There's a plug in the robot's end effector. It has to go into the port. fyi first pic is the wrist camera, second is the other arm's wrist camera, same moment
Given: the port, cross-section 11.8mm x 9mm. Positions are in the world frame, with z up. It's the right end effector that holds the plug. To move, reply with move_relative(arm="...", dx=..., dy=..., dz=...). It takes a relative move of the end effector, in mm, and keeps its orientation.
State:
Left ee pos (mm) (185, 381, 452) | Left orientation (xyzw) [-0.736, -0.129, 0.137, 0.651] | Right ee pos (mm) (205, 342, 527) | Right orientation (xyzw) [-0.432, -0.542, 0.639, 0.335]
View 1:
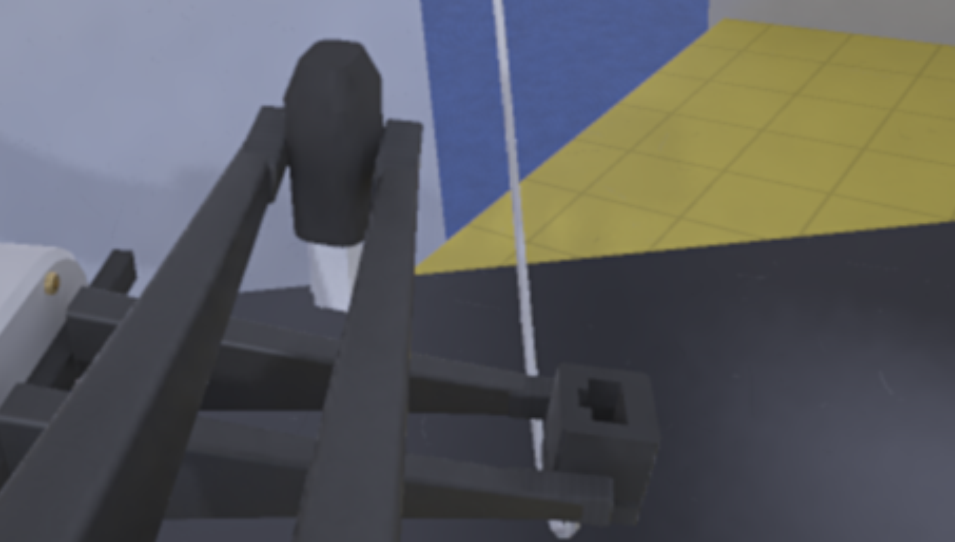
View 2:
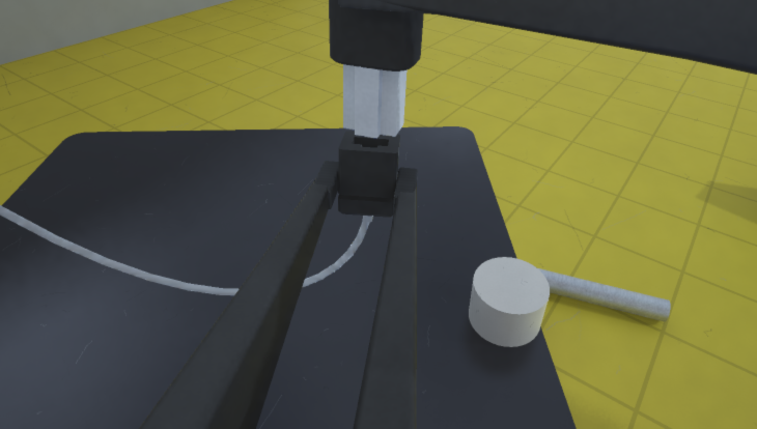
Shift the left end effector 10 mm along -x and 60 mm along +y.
move_relative(arm="left", dx=-10, dy=60, dz=0)
